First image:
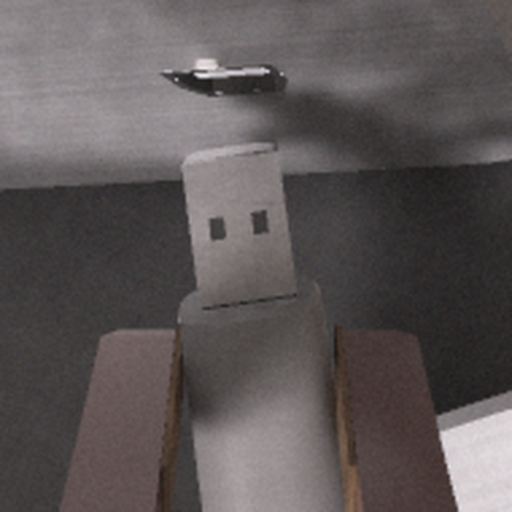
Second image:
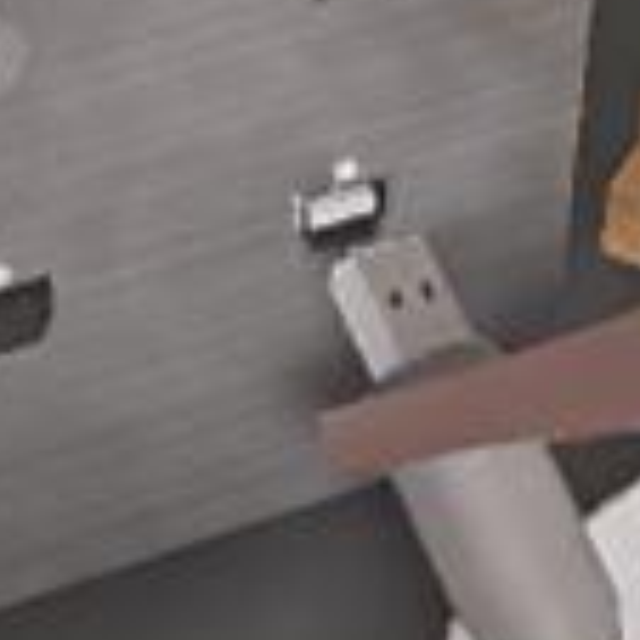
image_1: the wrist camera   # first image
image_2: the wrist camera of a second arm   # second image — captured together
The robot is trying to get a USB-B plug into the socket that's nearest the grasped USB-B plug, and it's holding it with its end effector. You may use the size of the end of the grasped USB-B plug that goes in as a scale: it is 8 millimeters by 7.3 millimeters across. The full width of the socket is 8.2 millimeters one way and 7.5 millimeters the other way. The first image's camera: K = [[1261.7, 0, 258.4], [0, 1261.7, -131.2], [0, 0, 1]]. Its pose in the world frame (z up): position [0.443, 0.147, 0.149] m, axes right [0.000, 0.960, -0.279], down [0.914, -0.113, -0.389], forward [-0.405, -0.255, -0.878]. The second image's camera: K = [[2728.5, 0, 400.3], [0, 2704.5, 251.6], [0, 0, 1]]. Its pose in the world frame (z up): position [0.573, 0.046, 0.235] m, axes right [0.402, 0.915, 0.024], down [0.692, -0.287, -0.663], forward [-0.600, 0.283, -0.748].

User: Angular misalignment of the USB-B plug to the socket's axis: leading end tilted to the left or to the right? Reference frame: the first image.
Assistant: Left
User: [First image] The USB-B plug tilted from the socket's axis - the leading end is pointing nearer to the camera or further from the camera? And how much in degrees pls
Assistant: Nearer, 17°
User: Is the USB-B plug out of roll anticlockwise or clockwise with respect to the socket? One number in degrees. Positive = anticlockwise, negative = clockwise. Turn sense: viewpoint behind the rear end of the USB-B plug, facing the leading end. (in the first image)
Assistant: -16
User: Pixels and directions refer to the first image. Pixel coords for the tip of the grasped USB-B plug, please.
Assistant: (229, 150)
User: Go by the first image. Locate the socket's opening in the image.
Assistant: (230, 81)
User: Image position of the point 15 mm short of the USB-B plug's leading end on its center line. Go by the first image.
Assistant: (253, 330)
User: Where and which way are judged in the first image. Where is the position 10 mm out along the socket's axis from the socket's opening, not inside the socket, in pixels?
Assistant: (229, 198)
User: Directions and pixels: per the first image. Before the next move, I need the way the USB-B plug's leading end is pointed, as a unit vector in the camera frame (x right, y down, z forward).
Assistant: [-0.14, -0.98, 0.11]
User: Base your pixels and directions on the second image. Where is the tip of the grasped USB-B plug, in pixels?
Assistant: (369, 261)
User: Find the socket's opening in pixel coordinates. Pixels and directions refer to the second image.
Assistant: (344, 216)
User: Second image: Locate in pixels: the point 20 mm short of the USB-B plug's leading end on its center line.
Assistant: (461, 449)
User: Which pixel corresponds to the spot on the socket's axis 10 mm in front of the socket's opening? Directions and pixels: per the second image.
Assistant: (387, 290)
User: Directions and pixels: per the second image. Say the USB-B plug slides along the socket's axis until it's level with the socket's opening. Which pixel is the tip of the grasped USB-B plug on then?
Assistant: (344, 217)
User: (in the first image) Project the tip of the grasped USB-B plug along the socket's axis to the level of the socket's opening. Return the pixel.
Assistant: (230, 81)
